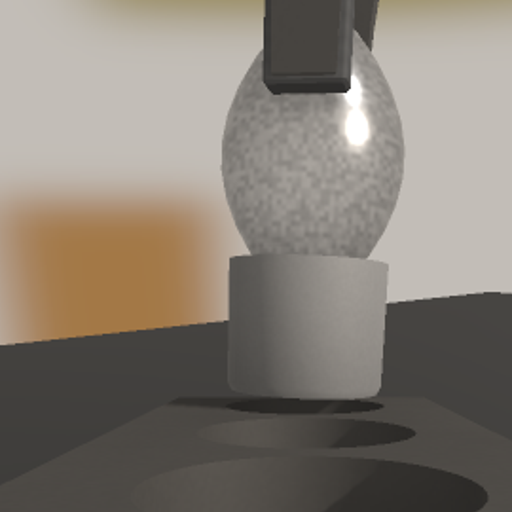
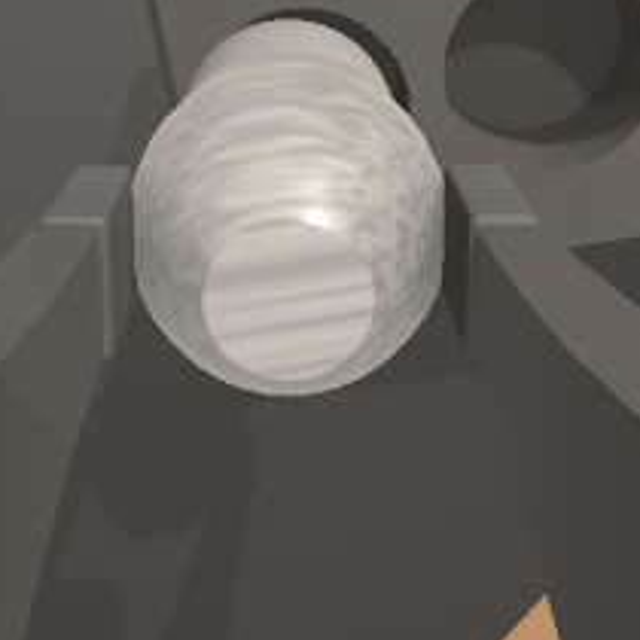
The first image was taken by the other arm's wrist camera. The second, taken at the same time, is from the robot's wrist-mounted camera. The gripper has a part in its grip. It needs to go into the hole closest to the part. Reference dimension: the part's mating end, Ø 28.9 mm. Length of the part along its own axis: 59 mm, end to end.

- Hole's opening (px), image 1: (304, 405)
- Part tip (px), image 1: (303, 390)
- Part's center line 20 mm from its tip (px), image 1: (308, 281)
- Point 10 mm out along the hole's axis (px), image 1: (304, 351)
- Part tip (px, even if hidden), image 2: (287, 122)
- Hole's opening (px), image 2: (303, 113)
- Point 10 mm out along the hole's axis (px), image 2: (303, 134)
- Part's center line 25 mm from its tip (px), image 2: (287, 177)
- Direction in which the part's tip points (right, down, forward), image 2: [0.01, -0.23, 0.97]
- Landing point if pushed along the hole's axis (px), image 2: (287, 116)
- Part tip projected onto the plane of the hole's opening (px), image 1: (303, 404)
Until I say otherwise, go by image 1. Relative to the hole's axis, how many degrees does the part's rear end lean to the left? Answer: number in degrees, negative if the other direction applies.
-2
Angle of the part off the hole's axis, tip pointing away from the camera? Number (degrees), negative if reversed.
1
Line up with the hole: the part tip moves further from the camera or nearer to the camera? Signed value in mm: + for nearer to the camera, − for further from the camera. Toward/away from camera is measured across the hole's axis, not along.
2.2
